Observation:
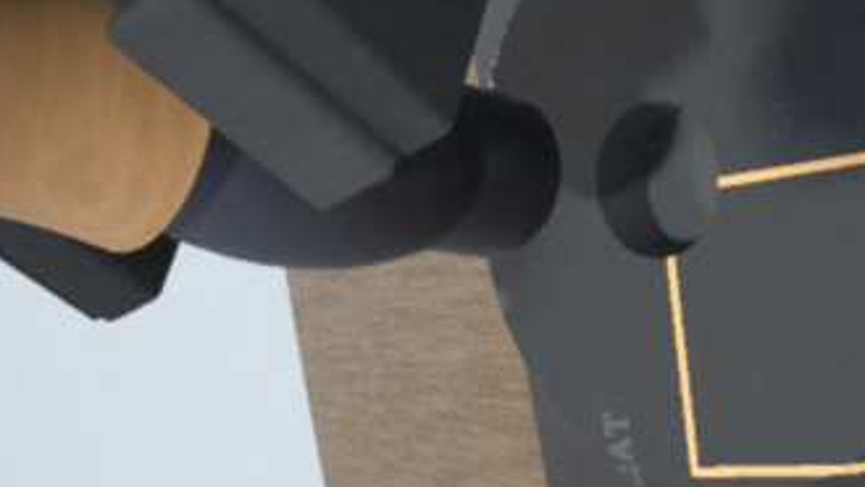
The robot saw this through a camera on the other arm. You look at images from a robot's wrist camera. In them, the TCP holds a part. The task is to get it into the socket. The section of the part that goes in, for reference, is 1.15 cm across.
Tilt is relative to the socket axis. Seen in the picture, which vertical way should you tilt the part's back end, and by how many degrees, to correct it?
Down, 7°

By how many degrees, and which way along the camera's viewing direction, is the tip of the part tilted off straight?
3° away from the camera

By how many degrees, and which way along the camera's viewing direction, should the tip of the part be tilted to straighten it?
3° toward the camera
